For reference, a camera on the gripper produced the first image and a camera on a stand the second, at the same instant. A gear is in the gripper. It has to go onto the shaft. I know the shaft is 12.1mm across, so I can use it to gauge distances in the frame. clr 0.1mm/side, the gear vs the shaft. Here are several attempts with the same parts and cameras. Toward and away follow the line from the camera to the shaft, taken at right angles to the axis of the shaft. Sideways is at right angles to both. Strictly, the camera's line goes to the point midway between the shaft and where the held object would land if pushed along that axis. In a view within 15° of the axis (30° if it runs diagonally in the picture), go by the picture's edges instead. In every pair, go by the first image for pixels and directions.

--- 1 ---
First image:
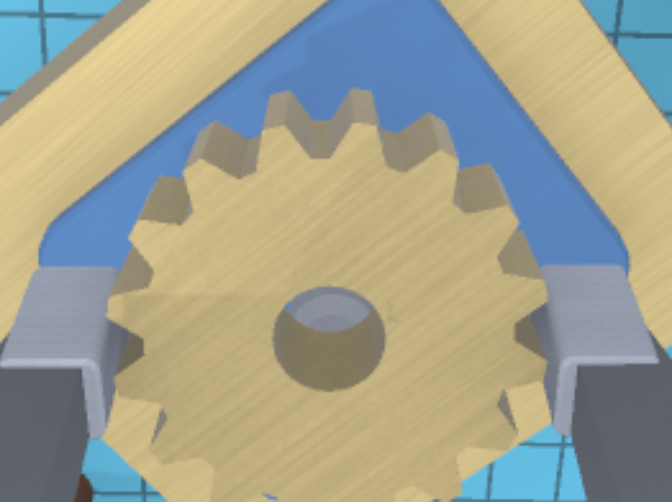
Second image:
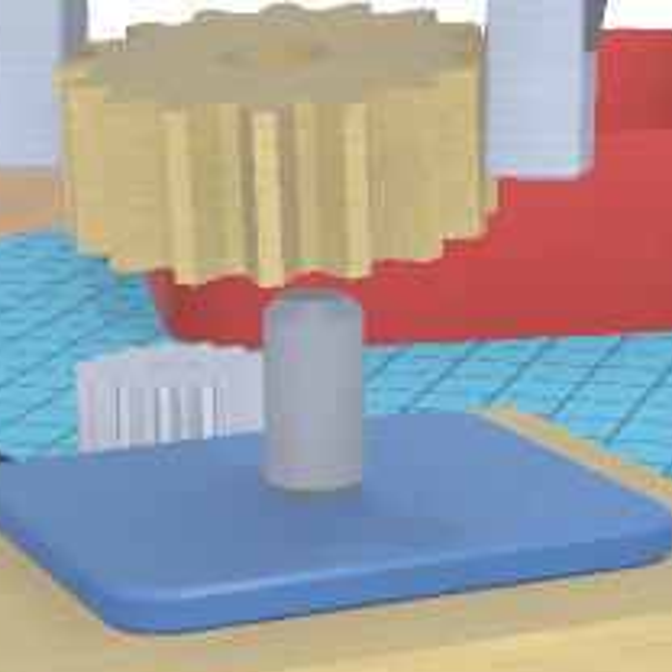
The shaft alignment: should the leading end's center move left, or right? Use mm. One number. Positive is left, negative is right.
-0.4
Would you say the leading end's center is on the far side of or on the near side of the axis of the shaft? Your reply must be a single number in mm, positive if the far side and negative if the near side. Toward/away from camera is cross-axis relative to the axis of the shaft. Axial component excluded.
-14.4
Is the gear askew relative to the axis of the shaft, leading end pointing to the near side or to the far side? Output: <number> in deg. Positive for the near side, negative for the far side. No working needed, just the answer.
-7

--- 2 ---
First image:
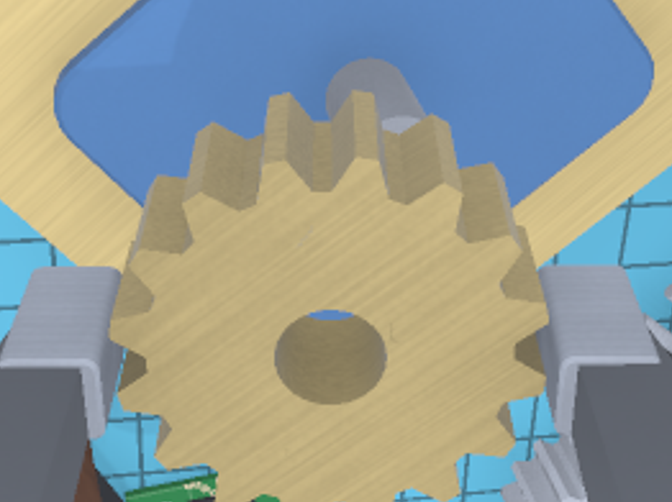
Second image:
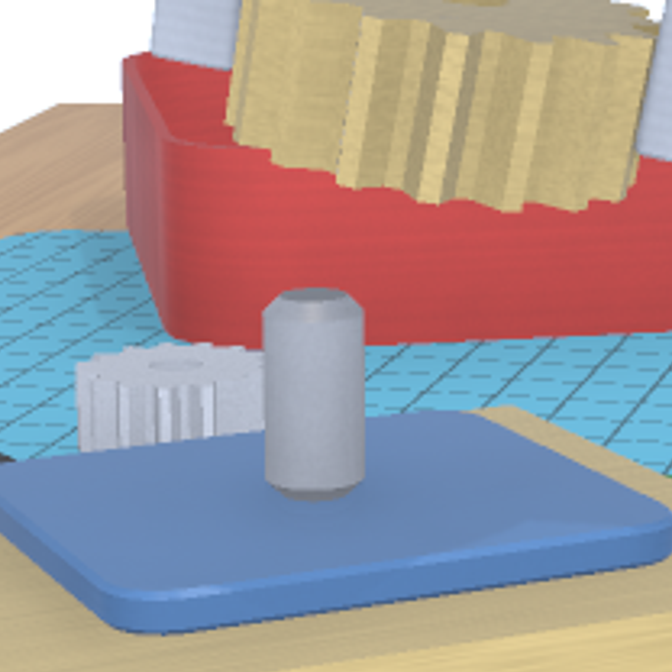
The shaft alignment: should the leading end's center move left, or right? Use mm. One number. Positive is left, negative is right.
-13.8
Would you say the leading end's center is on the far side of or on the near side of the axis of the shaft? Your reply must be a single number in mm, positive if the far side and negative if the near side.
1.2
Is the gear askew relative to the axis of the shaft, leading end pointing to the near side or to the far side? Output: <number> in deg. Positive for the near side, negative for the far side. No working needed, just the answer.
-5

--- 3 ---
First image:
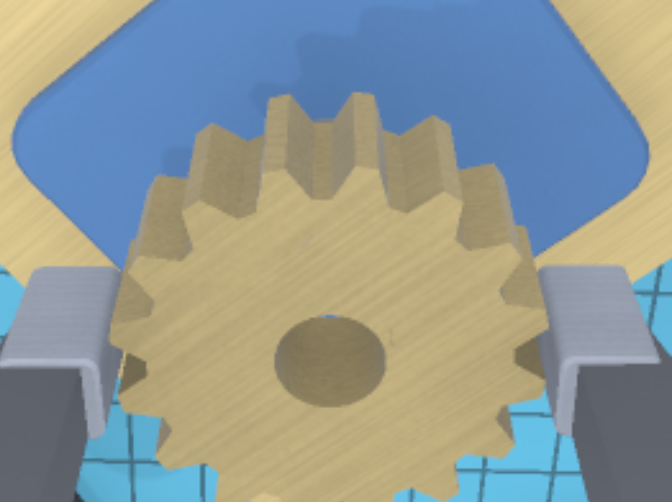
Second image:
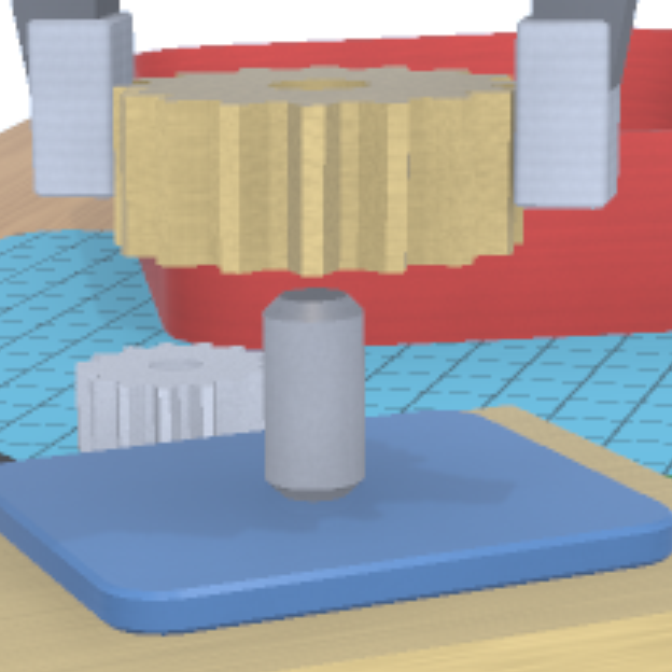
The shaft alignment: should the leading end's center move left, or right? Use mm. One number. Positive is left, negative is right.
0.1
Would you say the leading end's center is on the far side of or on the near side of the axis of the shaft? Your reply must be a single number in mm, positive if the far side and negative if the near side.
2.9
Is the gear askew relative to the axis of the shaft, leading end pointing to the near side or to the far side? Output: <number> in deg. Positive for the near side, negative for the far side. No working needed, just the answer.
2

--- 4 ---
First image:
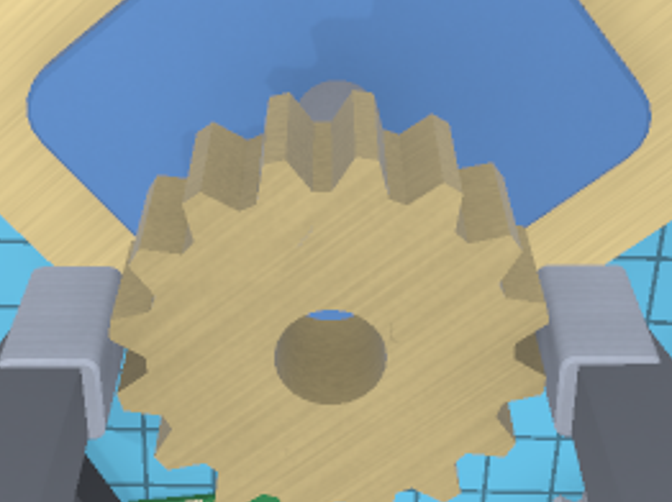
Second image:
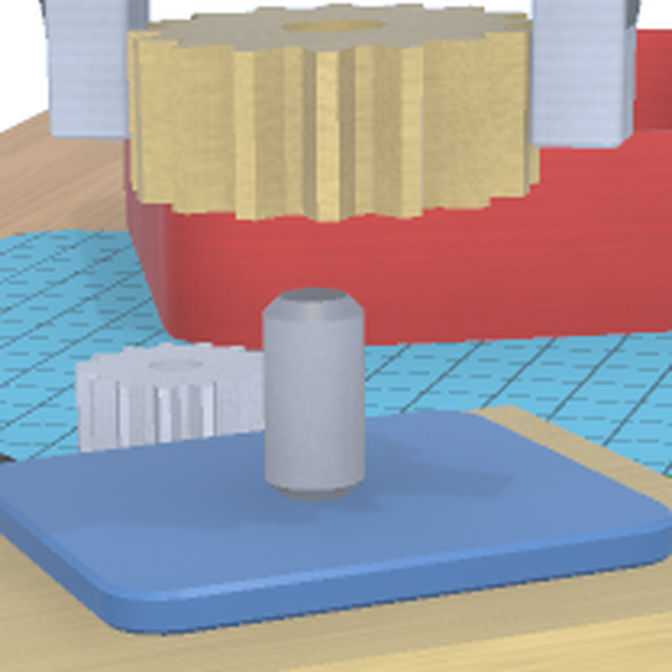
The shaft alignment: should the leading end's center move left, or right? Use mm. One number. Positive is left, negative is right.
-1.1
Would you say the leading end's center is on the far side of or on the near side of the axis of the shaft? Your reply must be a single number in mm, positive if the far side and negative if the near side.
6.0
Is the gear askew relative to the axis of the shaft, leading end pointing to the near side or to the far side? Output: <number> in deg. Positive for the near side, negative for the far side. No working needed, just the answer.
0

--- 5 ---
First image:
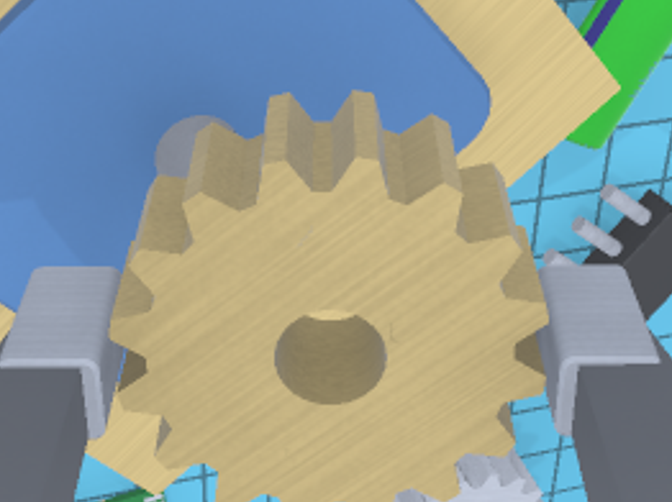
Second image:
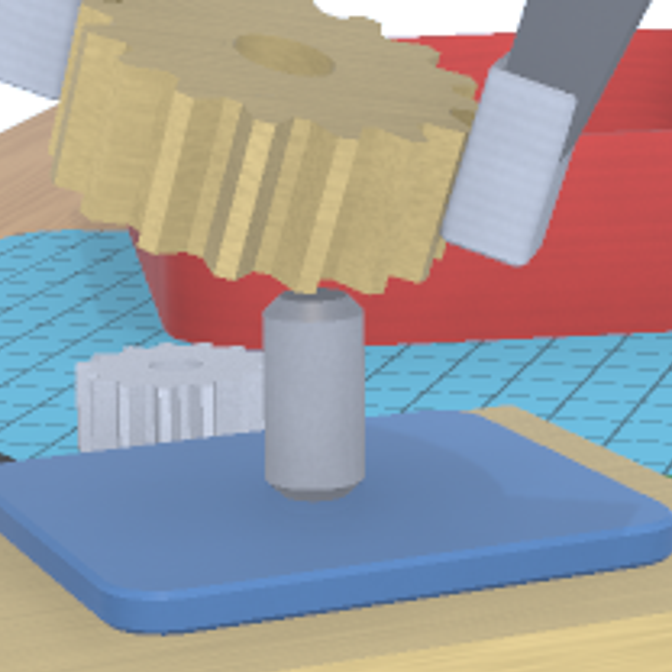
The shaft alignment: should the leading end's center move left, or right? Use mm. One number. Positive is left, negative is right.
7.6
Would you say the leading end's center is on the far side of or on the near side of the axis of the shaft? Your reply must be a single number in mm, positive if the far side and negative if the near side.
3.4
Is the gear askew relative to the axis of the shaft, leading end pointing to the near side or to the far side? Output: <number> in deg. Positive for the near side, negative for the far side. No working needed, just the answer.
-13

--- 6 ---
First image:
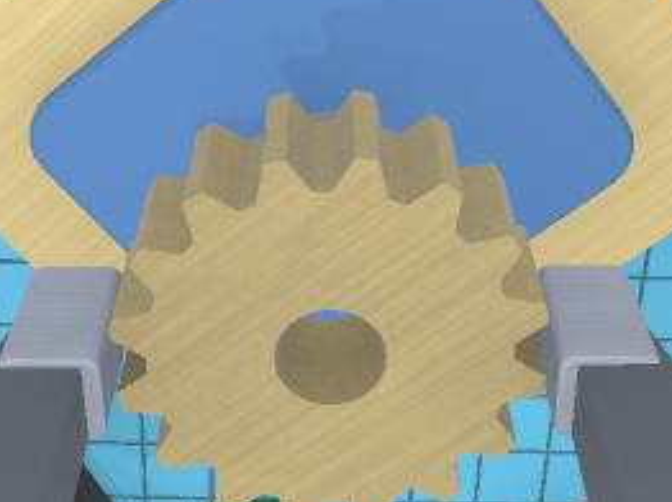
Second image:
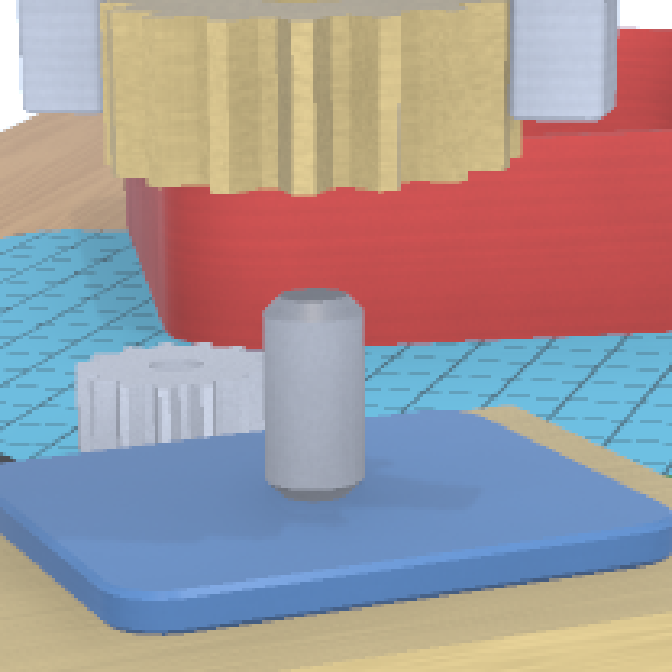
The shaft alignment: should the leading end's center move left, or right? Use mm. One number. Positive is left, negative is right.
0.0
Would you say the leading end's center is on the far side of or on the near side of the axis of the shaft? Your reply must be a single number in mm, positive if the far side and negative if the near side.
0.0
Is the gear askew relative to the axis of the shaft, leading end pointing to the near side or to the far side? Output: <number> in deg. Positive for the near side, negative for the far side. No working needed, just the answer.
0
